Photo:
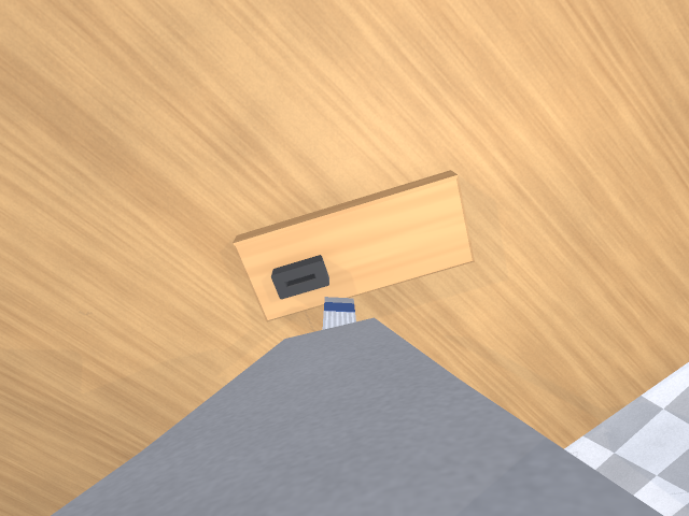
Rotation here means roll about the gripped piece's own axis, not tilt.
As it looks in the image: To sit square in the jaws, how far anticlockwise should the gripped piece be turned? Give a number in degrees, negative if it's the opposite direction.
18
